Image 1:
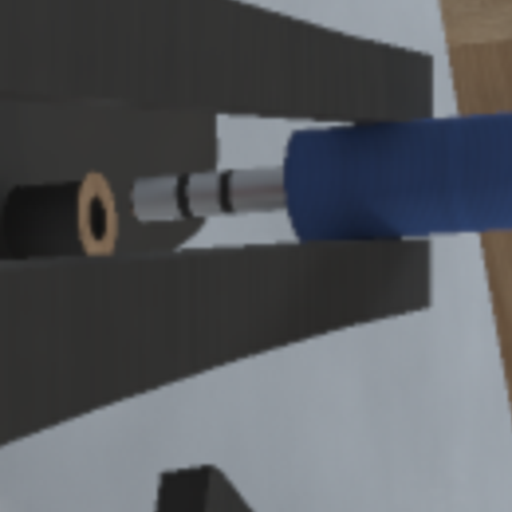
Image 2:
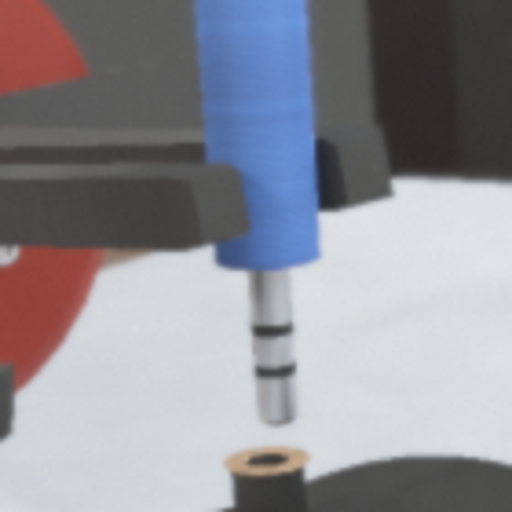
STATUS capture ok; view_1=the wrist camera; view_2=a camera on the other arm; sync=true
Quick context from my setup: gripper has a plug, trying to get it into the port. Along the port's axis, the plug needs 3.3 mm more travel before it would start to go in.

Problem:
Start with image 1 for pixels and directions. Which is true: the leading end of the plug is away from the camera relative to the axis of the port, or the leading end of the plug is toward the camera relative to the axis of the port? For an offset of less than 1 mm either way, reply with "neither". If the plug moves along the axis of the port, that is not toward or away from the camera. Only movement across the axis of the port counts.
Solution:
neither
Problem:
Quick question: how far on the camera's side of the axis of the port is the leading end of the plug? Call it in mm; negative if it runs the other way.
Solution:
-0.4
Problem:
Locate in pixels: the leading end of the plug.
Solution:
[134, 200]
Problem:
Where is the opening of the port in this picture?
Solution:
[97, 218]
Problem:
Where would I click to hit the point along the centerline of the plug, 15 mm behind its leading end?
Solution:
[313, 186]
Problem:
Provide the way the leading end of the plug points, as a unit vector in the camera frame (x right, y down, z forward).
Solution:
[-0.99, 0.06, 0.12]
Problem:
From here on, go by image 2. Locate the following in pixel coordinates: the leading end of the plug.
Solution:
[278, 421]
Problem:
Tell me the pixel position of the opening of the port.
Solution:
[266, 460]
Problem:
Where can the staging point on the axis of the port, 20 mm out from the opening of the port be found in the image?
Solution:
[249, 227]
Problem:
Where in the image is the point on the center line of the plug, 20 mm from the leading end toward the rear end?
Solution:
[262, 187]
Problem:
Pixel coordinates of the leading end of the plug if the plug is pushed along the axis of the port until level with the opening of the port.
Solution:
[281, 458]
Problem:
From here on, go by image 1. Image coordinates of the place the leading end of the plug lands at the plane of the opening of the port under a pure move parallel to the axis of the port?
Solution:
[97, 203]
